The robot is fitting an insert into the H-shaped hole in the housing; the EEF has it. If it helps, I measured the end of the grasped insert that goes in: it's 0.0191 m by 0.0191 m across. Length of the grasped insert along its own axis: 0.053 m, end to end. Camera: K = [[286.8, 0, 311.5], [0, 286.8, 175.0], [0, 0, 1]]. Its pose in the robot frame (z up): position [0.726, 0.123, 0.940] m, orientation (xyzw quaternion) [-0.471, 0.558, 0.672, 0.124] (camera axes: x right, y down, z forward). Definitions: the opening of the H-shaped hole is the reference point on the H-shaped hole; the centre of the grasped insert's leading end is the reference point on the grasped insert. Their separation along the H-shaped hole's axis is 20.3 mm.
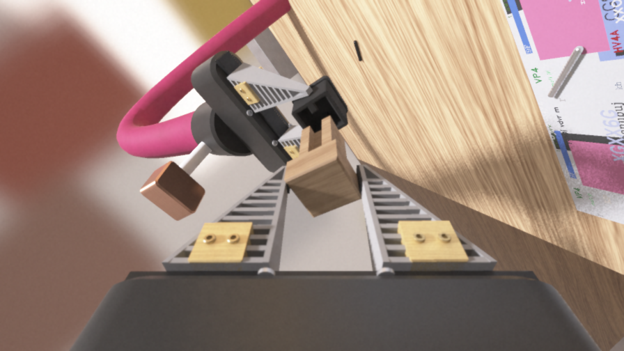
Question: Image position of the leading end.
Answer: [323, 135]
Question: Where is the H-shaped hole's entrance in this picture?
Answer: [320, 118]
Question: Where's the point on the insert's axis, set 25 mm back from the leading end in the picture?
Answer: [323, 157]
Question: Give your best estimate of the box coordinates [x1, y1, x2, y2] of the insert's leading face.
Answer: [303, 116, 343, 153]
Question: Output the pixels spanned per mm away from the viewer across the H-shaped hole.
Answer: 1.4
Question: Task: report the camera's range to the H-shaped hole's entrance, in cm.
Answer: 19.2 cm
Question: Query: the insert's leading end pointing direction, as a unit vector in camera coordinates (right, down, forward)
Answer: [0.03, -0.59, 0.81]
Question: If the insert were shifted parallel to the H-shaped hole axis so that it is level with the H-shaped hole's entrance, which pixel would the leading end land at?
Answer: [323, 120]
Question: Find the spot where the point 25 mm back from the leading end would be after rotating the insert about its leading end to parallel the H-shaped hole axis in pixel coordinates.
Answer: [323, 158]
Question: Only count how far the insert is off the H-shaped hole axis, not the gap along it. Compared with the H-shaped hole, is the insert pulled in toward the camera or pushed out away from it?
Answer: Pushed out
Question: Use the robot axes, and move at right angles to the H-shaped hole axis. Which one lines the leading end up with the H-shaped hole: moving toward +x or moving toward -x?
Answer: +x
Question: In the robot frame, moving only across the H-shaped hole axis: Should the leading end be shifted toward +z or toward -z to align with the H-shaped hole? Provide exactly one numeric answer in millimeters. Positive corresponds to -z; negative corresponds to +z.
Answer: -1.0
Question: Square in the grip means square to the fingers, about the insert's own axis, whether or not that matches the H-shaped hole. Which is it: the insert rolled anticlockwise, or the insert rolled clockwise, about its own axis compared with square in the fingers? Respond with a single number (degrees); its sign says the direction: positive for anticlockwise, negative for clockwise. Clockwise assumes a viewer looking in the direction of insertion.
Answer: +28
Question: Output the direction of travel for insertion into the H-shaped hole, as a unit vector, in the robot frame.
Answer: [0.00, 0.89, -0.45]
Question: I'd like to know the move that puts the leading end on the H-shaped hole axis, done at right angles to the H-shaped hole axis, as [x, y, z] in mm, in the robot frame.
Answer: [2.4, 0.5, 1.0]
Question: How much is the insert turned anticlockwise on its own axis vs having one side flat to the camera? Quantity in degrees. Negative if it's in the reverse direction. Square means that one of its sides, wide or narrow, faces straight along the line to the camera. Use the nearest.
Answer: +28
